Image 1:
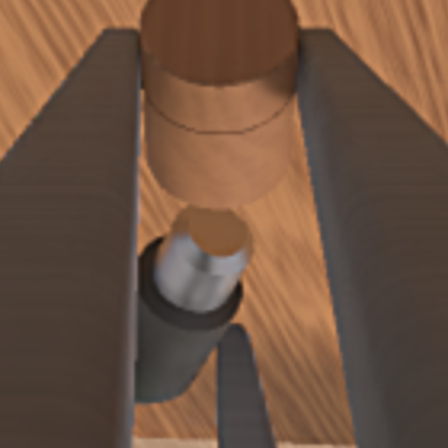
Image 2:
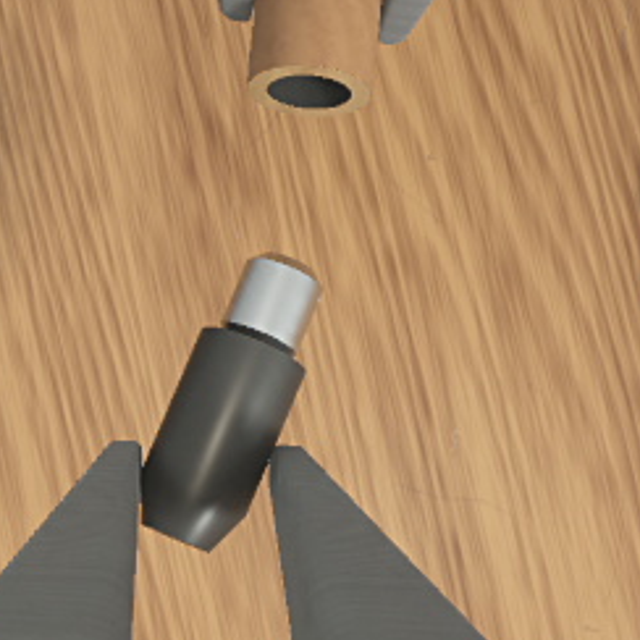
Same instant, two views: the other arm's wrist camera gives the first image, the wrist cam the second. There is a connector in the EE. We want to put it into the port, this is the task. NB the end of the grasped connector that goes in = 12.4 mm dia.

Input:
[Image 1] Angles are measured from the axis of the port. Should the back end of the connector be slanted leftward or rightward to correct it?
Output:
It should be slanted rightward.

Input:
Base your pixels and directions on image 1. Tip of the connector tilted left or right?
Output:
Right

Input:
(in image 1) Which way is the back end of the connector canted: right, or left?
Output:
It's canted left.

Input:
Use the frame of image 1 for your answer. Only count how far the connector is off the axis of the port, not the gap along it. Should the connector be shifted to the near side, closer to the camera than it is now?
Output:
Yes
